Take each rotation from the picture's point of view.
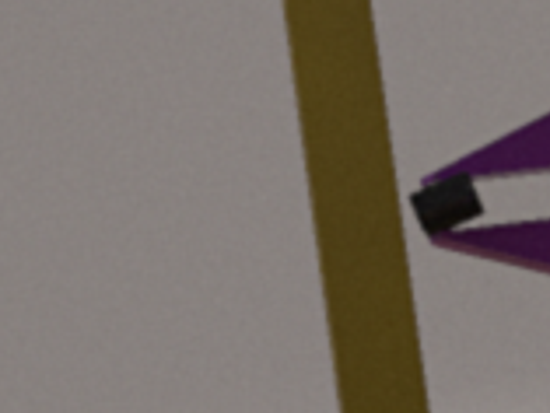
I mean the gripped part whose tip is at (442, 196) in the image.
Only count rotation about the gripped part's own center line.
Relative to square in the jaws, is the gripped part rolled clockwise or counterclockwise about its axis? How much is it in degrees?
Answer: 15° counterclockwise

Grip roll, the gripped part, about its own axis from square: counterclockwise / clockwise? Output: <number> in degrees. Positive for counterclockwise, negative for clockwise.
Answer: +15
